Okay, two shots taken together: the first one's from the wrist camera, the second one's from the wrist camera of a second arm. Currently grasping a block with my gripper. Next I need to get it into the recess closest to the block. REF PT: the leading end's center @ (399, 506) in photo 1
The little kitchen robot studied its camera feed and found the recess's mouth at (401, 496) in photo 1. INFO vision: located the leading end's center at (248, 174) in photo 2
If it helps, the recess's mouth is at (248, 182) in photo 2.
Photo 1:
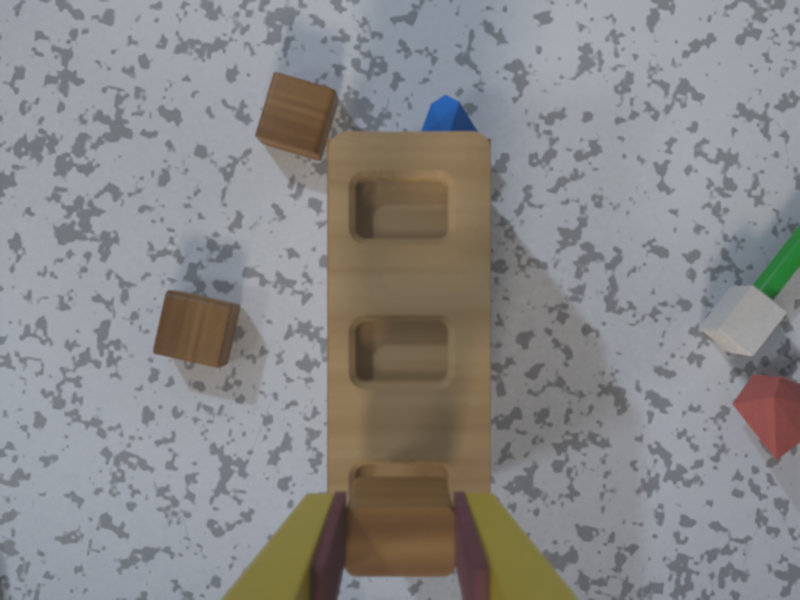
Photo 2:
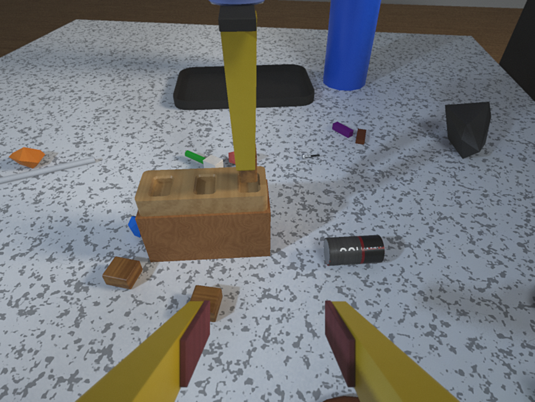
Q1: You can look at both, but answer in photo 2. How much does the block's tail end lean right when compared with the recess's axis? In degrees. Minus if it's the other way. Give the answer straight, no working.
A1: 0
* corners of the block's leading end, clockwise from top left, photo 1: (352, 476), (447, 476), (447, 537), (352, 537)
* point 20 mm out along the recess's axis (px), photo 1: (401, 523)
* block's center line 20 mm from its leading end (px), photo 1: (399, 535)
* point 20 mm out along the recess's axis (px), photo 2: (248, 163)
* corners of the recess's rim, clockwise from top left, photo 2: (239, 173), (257, 173), (258, 190), (239, 191)
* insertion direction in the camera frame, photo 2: [0.00, 0.74, 0.67]
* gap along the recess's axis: 9.0 mm
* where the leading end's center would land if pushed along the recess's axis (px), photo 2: (248, 182)
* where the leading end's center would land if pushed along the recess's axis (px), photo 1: (400, 495)
